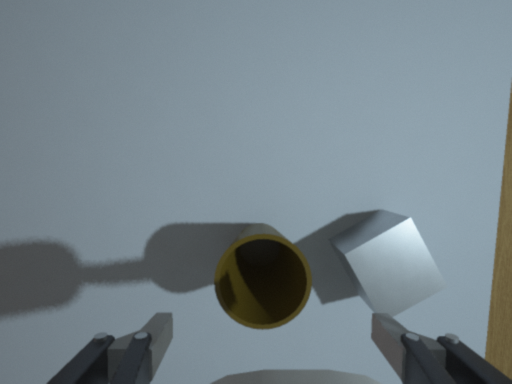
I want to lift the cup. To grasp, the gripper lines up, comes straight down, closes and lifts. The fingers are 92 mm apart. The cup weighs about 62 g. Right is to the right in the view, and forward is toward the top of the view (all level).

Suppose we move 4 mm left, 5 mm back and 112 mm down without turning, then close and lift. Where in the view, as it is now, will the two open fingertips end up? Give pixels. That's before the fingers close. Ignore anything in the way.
(202, 264) and (314, 264)

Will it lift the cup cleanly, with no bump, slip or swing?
Yes.

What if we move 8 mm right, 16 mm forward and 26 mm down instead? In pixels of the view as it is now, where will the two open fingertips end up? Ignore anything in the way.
(198, 273) and (368, 273)

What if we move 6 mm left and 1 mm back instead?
(159, 328) and (358, 328)
